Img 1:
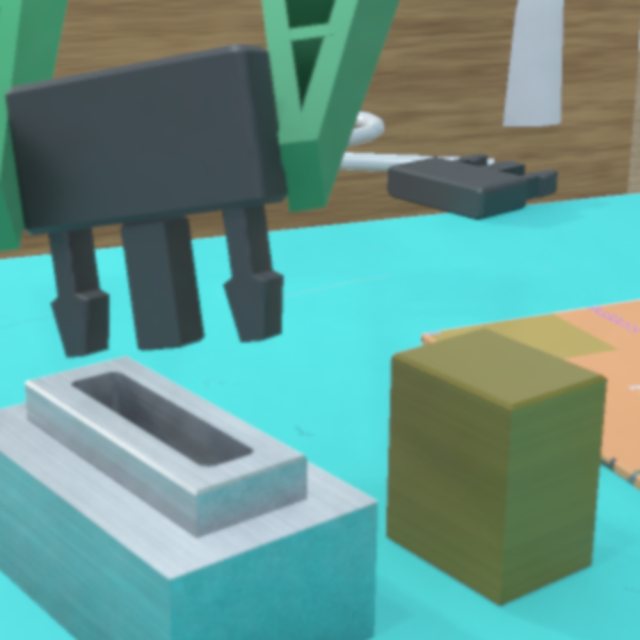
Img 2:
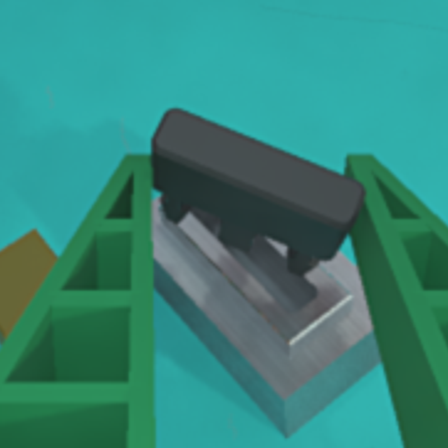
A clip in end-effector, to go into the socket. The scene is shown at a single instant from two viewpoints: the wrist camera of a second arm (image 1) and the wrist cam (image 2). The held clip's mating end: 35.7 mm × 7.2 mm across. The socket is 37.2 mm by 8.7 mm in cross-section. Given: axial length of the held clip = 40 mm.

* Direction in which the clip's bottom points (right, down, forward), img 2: [0.00, 0.43, 0.90]

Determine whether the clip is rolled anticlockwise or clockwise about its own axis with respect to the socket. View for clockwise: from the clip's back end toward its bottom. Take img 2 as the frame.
Anticlockwise

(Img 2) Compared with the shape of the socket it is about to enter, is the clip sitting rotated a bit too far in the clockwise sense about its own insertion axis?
No
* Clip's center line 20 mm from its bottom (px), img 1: [152, 206]
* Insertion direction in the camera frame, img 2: [0.14, 0.64, 0.76]
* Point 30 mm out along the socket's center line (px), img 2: [242, 170]
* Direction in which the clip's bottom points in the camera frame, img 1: [0.13, 0.99, 0.06]
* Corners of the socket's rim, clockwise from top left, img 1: [66, 382], [116, 369], [259, 452], [205, 469]
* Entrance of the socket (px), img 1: [157, 415]

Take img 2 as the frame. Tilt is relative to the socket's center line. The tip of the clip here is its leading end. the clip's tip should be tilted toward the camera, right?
yes

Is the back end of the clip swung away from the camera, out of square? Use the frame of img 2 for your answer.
No
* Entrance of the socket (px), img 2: [250, 248]
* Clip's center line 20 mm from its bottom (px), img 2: [247, 202]

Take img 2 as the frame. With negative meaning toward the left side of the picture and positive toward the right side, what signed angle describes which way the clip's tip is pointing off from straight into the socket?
-7.1°

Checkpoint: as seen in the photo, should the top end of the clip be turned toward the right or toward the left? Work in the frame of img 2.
left
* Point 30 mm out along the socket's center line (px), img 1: [151, 212]
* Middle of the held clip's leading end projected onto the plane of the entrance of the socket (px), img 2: [241, 256]

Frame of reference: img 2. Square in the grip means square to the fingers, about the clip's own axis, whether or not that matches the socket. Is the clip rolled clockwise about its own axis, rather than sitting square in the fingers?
Yes
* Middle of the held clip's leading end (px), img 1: [172, 346]
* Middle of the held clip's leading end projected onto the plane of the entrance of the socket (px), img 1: [173, 409]
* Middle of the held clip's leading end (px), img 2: [238, 233]
